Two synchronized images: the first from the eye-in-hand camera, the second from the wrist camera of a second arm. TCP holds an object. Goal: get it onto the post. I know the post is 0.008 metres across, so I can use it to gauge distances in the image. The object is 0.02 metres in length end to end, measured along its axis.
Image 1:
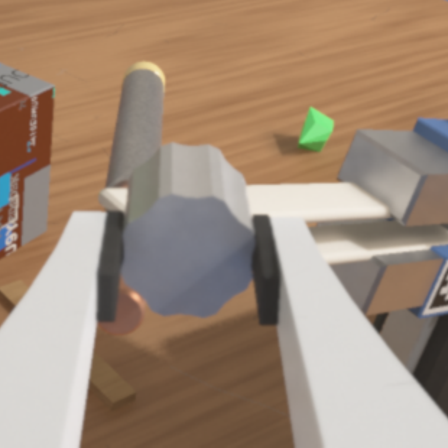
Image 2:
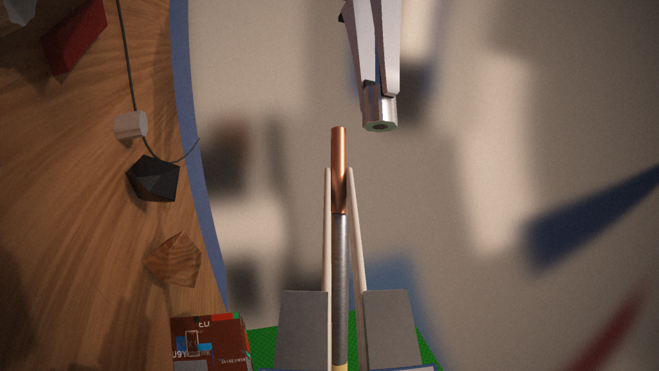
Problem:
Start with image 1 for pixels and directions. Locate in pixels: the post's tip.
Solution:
[119, 313]
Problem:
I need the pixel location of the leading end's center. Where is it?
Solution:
[186, 198]
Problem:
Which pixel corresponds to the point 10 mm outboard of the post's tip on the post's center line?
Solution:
[115, 346]
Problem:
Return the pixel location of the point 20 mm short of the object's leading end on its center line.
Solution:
[188, 255]
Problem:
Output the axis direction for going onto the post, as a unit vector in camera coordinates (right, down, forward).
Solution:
[-0.04, -0.24, 0.97]
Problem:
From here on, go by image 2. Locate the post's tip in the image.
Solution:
[338, 128]
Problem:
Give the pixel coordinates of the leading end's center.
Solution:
[380, 127]
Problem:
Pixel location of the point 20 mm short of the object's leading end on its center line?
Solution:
[378, 92]
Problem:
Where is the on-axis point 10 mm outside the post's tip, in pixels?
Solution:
[338, 111]
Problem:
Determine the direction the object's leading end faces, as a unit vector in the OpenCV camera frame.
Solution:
[0.00, 0.99, -0.14]
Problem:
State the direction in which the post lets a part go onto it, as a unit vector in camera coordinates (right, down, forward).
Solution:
[-0.01, 0.99, -0.14]
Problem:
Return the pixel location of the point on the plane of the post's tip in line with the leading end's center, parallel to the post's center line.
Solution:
[380, 127]
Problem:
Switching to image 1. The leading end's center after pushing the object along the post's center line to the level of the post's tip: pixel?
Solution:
[186, 197]
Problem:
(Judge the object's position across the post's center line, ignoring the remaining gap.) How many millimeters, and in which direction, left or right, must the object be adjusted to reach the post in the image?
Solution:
9 mm, left
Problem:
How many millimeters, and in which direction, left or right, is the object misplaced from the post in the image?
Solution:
9 mm, right
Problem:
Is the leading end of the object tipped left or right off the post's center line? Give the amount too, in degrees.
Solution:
0°
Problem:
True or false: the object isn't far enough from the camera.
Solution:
True
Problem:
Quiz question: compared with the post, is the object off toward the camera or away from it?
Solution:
Toward it
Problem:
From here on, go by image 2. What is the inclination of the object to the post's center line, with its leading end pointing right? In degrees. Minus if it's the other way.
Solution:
0
